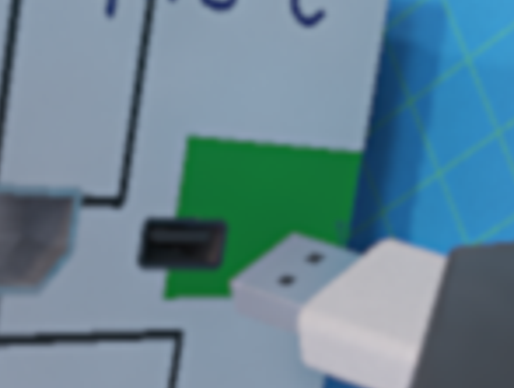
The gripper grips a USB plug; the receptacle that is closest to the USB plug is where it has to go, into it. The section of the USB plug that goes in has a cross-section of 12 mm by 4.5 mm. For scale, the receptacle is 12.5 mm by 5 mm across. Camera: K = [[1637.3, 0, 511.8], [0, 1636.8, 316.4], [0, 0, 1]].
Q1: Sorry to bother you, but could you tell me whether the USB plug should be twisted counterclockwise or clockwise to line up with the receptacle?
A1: Clockwise
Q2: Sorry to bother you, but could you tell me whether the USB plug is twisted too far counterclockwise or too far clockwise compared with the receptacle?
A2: Counterclockwise
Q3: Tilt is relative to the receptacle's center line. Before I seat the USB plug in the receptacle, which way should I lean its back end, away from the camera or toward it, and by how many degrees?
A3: Toward the camera, by 8.9 degrees.
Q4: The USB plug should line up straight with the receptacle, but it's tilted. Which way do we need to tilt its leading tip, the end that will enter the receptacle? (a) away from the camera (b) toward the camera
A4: a
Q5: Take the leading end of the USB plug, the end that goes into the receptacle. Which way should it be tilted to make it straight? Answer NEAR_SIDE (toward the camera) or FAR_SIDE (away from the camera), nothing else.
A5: FAR_SIDE
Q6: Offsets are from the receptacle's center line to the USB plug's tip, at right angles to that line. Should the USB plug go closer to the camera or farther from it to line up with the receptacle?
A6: Farther
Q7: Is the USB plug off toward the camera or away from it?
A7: toward
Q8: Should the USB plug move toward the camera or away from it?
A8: away
